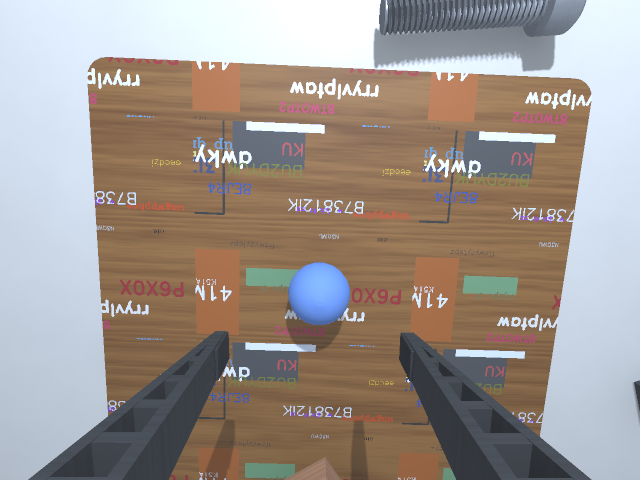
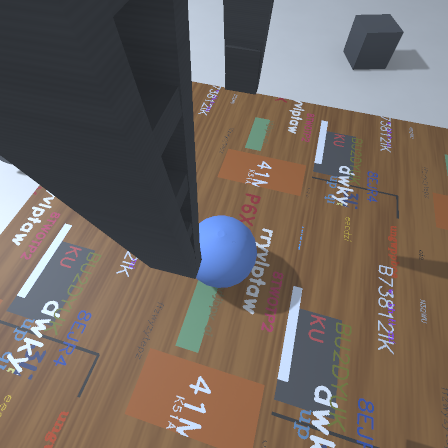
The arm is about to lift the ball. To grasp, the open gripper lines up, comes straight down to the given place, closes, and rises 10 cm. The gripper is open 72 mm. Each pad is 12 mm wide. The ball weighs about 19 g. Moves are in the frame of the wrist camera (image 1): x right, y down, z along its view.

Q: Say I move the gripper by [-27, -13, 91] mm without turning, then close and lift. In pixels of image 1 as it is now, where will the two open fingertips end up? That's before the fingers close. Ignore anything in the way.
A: [225, 285] and [329, 286]

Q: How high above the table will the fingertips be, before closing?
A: 2 mm

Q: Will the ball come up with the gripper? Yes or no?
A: No

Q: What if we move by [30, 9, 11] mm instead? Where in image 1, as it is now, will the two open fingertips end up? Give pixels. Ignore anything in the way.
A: [300, 357] and [459, 358]

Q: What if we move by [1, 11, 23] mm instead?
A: [243, 352] and [390, 353]
